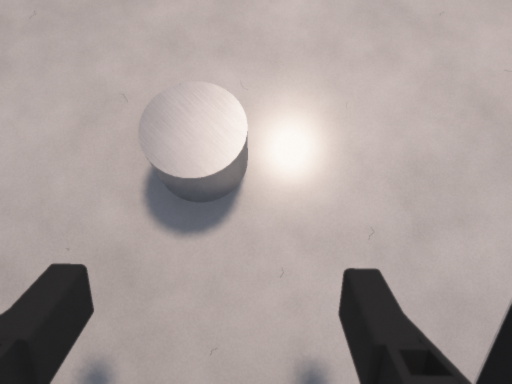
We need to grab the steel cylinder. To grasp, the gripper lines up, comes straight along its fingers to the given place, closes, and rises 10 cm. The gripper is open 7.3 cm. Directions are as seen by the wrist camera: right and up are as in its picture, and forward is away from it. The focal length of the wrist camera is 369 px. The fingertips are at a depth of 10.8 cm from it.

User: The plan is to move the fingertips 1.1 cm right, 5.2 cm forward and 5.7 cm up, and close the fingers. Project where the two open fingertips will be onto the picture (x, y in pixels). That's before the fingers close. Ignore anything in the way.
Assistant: [171, 127] and [338, 130]

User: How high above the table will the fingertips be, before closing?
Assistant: 2.2 cm

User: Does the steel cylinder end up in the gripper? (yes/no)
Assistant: no
